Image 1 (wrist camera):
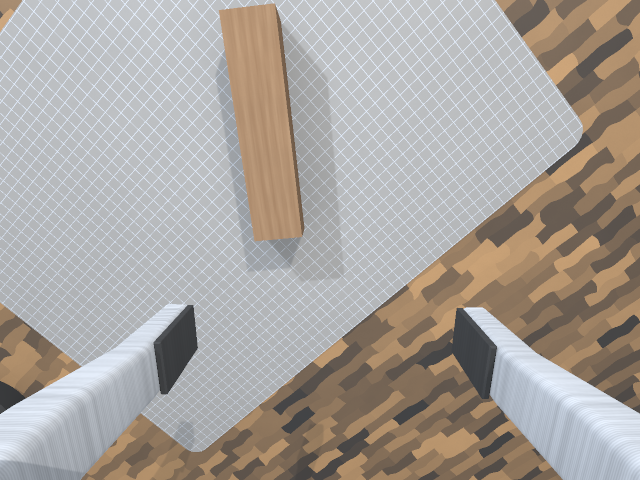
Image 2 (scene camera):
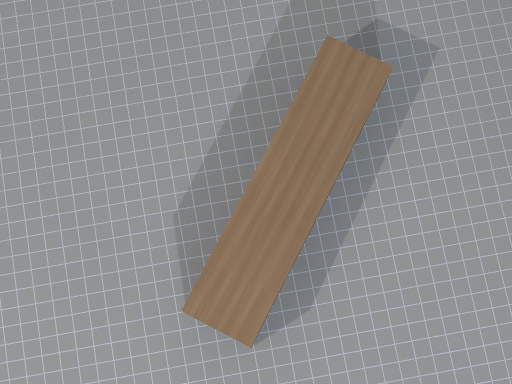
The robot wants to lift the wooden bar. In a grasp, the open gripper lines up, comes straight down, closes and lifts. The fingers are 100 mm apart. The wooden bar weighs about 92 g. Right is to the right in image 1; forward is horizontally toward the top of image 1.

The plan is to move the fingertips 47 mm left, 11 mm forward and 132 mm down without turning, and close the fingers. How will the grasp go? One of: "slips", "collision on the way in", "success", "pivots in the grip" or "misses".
success

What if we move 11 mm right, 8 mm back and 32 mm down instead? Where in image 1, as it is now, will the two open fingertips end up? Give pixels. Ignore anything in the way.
(244, 308) and (448, 310)

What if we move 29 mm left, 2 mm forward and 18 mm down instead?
(146, 302) and (371, 304)
